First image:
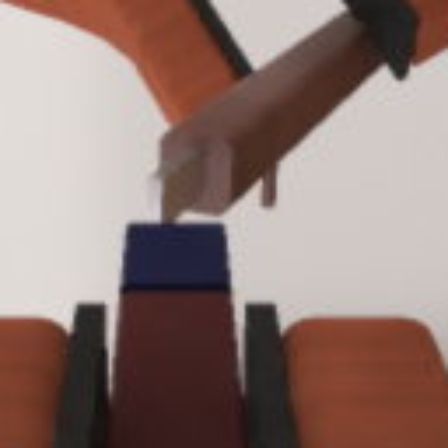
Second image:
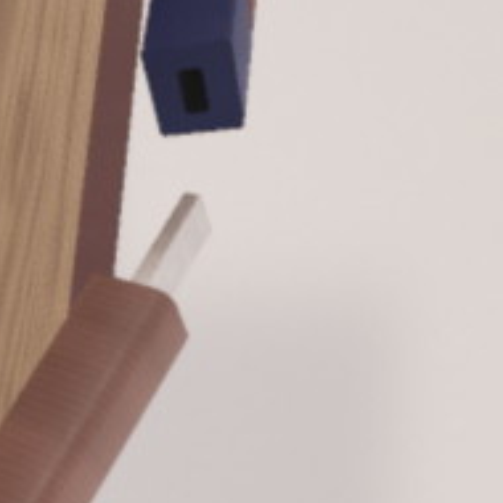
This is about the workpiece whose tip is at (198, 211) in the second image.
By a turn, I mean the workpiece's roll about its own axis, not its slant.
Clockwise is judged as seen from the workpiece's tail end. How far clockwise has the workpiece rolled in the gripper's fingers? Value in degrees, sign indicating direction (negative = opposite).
-34.0

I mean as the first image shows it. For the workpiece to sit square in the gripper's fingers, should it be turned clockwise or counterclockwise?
Counterclockwise
